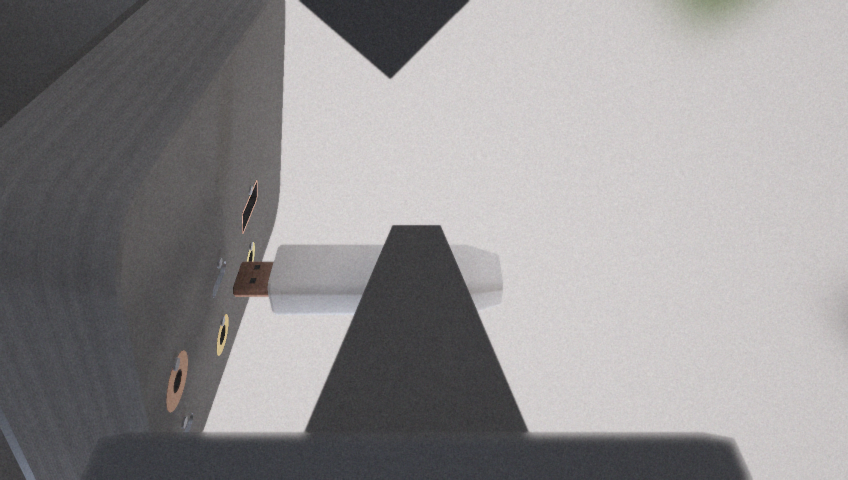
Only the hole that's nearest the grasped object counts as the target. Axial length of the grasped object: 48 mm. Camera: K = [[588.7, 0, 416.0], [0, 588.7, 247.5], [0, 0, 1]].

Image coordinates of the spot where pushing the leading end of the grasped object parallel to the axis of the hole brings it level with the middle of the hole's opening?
x=217, y=275

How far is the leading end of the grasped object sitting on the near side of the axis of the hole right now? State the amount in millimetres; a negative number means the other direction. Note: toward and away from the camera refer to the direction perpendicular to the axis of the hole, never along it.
2.1

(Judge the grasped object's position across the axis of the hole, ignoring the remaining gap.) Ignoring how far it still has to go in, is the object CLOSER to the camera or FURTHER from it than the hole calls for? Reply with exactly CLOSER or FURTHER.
CLOSER

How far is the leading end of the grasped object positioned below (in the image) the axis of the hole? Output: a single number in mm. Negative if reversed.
-0.6

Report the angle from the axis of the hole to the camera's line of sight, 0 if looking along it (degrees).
77°

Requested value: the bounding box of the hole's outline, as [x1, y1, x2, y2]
[212, 261, 225, 298]

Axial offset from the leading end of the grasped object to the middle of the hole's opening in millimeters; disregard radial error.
3.8 mm

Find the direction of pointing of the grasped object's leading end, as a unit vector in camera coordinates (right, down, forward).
[-1.00, 0.00, 0.00]

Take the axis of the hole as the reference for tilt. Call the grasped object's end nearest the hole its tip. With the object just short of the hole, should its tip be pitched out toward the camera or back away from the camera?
Out toward the camera

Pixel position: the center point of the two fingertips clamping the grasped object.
x=416, y=262

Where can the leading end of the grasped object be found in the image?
x=238, y=278

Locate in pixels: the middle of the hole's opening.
x=219, y=279

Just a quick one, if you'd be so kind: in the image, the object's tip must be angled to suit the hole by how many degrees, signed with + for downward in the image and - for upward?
-8°

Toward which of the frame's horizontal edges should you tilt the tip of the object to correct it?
Toward the top edge
